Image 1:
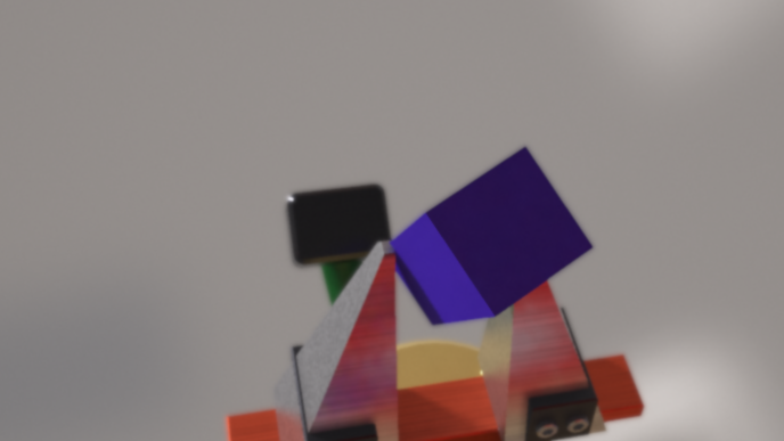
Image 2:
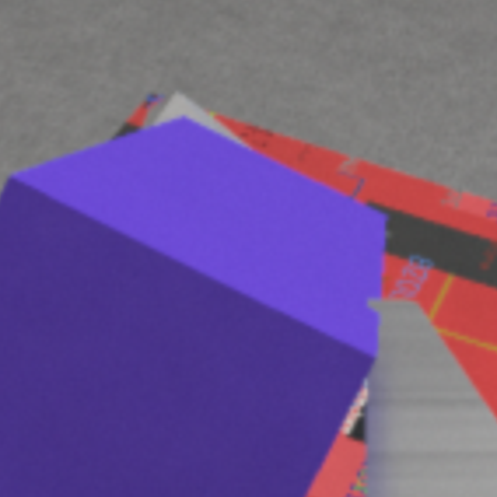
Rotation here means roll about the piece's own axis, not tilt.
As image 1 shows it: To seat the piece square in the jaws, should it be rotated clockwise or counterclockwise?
clockwise

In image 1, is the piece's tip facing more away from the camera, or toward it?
toward
